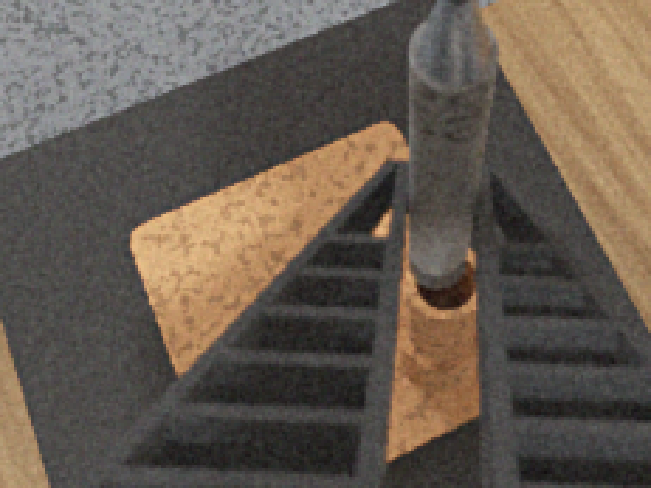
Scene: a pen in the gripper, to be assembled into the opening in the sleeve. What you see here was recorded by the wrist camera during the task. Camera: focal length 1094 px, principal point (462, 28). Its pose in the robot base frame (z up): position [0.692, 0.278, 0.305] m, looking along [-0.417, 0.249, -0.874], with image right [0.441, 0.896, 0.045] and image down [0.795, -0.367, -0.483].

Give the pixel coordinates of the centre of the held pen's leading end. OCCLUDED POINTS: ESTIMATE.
(436, 261)

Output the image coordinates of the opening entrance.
(446, 280)

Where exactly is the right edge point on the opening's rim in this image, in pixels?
(476, 283)

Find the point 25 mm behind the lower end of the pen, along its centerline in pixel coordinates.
(440, 212)

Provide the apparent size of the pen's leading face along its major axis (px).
46 px

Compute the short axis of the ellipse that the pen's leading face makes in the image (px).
45 px

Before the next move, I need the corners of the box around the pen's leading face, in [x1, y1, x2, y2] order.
[414, 239, 459, 284]

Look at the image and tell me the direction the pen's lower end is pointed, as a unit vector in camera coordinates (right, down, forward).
[-0.04, 0.48, 0.87]

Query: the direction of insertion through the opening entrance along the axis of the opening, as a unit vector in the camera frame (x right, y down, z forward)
[-0.04, 0.48, 0.87]

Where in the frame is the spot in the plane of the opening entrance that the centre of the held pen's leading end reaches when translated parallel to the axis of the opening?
(432, 316)

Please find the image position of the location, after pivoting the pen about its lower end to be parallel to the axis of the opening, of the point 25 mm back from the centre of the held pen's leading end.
(440, 212)

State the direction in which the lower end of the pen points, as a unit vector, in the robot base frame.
[0.00, 0.00, -1.00]

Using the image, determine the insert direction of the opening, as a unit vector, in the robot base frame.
[0.00, 0.00, -1.00]

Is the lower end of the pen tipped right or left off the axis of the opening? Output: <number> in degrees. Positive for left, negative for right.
0

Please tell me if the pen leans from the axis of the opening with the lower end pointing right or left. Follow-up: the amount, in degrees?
0°

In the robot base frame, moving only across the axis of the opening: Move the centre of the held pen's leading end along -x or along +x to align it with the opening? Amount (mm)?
-x, 5.4 mm

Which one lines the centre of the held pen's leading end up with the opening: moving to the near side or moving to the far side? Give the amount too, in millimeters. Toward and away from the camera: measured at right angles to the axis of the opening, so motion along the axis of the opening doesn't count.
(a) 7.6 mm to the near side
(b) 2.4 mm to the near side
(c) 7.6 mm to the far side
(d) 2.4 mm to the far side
c
